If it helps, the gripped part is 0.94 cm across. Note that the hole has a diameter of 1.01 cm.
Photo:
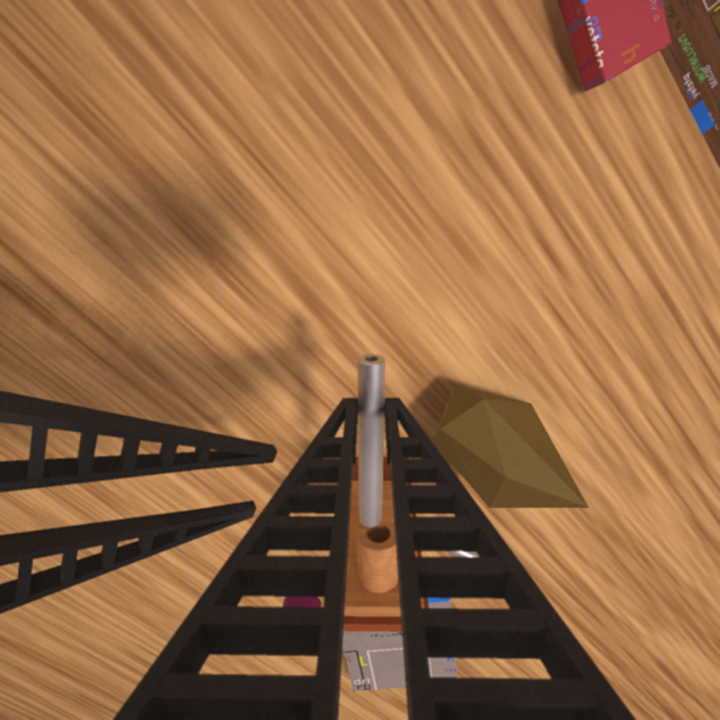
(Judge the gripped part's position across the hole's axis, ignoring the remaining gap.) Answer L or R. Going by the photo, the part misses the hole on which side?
L

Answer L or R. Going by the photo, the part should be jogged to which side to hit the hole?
R

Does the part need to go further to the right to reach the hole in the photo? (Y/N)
Y
